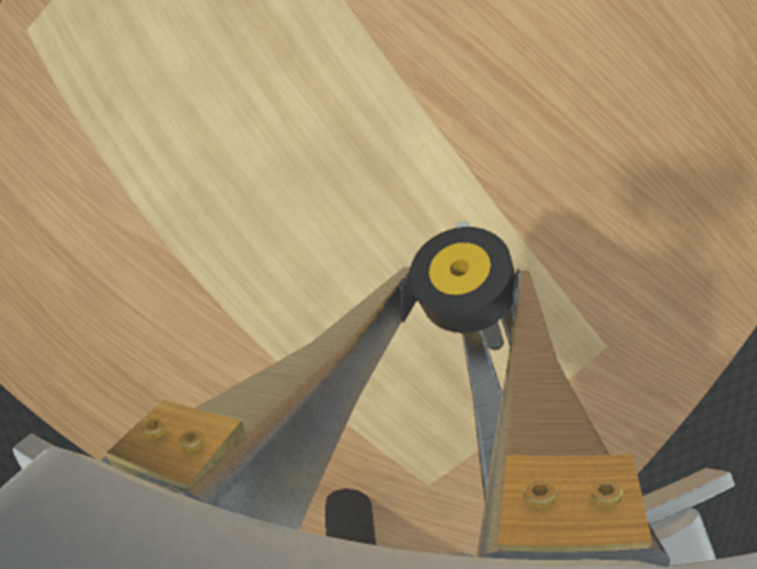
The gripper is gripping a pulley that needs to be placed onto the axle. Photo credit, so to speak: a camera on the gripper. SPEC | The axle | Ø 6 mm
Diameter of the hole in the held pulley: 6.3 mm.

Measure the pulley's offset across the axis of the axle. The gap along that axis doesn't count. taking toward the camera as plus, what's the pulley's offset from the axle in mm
+27.5 mm
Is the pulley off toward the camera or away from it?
toward
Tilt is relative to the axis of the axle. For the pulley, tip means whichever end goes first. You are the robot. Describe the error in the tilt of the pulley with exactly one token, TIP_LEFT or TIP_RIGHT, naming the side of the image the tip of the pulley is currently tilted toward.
TIP_RIGHT
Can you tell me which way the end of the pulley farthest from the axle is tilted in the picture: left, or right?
Left
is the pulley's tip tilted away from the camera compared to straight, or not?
no
